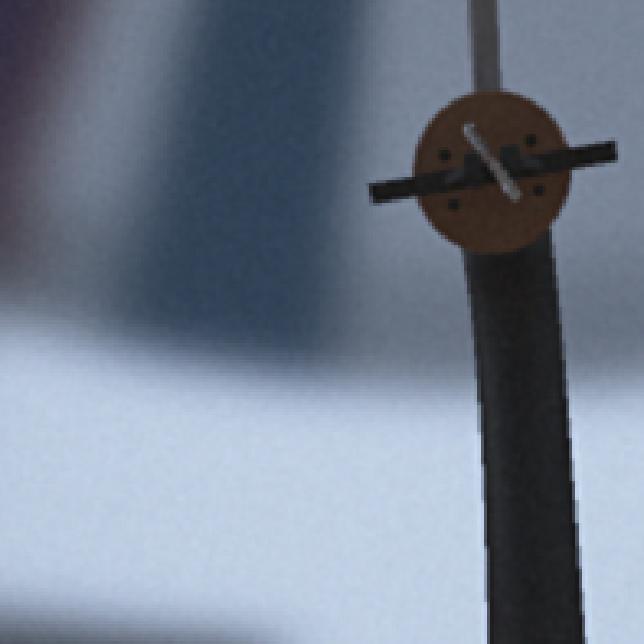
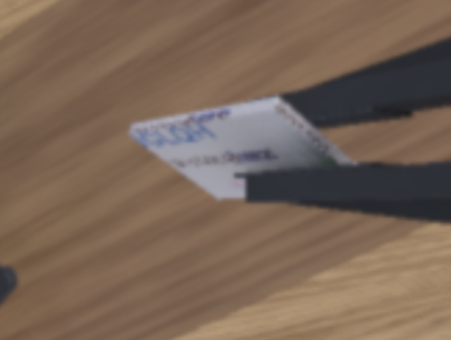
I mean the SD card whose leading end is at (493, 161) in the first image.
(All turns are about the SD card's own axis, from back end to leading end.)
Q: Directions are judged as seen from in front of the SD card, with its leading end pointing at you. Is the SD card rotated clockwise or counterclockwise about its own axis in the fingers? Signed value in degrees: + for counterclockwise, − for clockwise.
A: 27

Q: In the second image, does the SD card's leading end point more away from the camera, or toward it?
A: away

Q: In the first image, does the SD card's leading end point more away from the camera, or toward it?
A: toward
